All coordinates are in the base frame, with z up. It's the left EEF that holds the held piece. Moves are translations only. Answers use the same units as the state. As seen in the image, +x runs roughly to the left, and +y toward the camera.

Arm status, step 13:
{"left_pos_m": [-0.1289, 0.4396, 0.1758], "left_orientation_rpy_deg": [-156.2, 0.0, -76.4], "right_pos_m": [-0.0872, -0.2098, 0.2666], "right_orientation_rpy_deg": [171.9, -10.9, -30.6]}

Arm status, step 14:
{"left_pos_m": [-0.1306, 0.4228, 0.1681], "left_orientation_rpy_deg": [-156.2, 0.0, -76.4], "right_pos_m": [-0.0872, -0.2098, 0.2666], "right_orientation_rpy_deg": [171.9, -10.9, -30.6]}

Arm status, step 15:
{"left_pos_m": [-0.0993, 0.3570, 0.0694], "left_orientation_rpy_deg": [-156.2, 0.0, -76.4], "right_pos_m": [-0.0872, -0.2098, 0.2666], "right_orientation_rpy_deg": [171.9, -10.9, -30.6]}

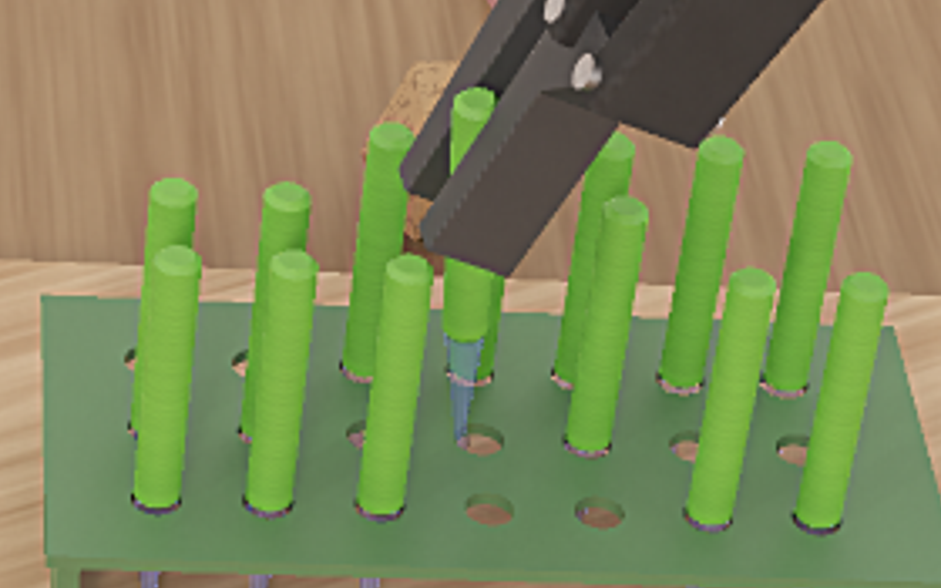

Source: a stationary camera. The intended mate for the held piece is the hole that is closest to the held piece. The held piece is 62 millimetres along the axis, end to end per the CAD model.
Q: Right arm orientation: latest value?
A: [171.9, -10.9, -30.6]

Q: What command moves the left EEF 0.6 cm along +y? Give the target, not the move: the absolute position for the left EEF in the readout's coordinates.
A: [-0.0993, 0.3630, 0.0694]

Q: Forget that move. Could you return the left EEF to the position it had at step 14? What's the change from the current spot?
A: [-0.0313, 0.0658, 0.0987]
